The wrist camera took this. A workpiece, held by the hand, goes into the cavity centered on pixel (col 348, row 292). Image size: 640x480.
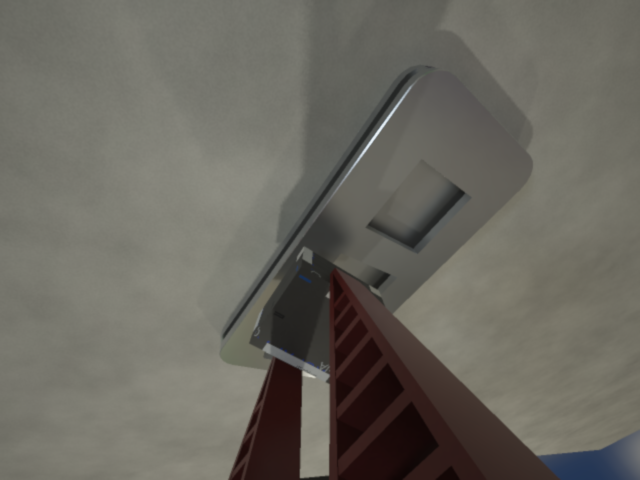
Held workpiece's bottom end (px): [318, 302]
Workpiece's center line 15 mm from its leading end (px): [318, 321]
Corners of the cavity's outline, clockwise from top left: [341, 253], [397, 277], [353, 323], [297, 306]
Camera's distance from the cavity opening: 16.9 cm
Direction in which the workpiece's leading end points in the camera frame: [0.00, -0.33, 0.95]
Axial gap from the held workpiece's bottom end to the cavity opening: 17.3 mm
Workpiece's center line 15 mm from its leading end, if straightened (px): [325, 328]
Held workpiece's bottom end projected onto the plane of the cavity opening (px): [311, 277]
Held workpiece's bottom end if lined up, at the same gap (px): [357, 315]
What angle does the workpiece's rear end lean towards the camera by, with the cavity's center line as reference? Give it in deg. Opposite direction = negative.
+20
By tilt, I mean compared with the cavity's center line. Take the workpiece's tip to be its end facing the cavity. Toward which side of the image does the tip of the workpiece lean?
Right
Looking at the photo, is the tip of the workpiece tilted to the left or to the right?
To the right.
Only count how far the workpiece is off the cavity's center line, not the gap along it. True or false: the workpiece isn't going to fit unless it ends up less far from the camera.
False
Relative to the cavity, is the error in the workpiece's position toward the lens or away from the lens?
Toward the lens
